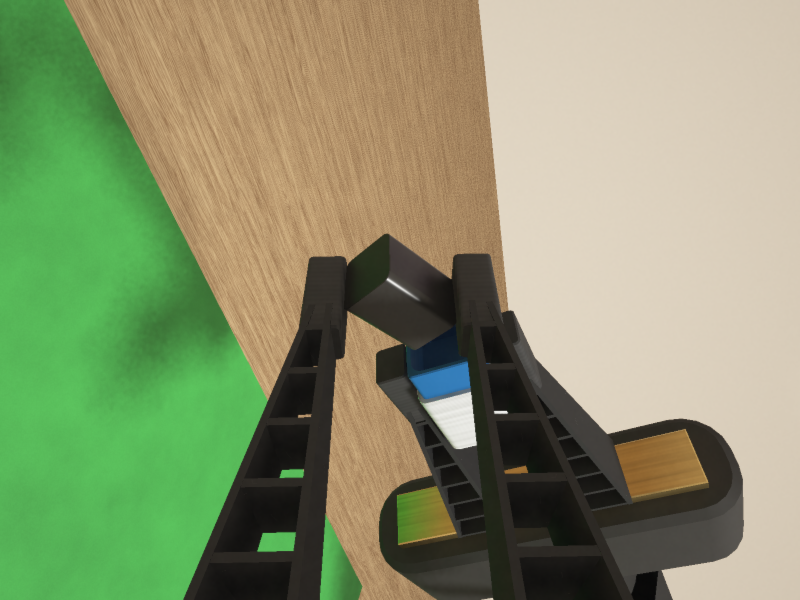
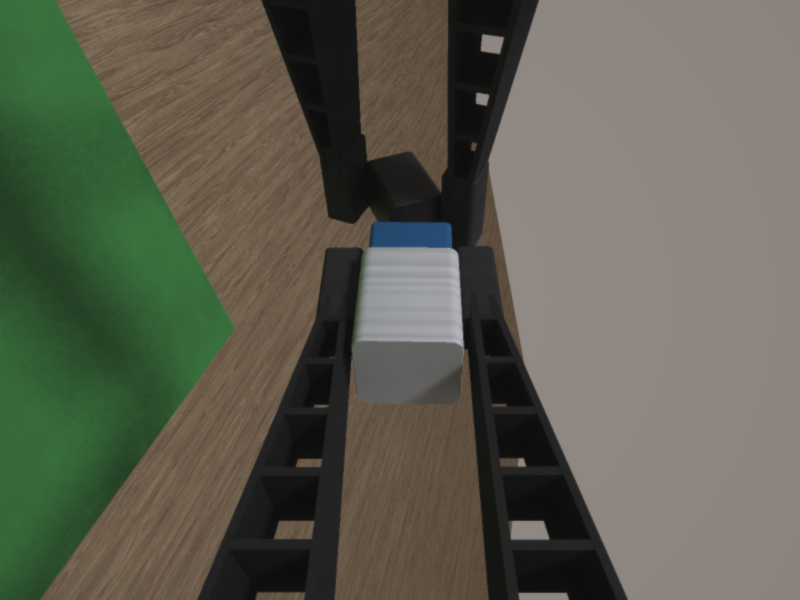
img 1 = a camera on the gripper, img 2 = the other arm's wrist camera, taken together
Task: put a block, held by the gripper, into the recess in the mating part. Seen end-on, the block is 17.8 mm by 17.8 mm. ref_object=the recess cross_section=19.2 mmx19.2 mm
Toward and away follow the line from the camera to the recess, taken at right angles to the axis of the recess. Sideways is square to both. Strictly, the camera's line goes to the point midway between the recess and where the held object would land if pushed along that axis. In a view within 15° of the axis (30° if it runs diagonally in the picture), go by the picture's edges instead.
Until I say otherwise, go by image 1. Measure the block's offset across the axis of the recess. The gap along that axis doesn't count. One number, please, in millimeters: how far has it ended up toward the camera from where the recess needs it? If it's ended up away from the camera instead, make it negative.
+1.1 mm
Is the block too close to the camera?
Yes.
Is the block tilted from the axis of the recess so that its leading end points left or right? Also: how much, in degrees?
Right, 21°
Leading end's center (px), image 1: (432, 314)
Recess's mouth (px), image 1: (439, 339)
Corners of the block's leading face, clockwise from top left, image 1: (409, 306), (453, 276), (459, 323), (411, 353)
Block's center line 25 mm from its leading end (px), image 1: (367, 271)
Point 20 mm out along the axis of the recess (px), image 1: (414, 297)
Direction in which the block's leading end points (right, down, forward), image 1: [0.71, 0.46, 0.53]
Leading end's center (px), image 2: (418, 224)
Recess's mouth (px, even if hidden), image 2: (411, 251)
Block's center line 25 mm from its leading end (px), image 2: (390, 179)
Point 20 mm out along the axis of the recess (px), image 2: (412, 208)
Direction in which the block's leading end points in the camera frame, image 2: [0.35, 0.68, -0.64]
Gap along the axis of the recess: 11.7 mm
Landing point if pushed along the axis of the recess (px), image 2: (418, 250)
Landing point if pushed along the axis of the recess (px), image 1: (446, 338)
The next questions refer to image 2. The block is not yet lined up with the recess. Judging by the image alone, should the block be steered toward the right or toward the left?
Toward the left
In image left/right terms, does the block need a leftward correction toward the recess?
Yes
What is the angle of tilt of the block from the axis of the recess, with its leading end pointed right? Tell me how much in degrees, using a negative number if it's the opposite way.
22
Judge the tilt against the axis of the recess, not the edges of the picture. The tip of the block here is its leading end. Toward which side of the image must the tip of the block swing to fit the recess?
Left
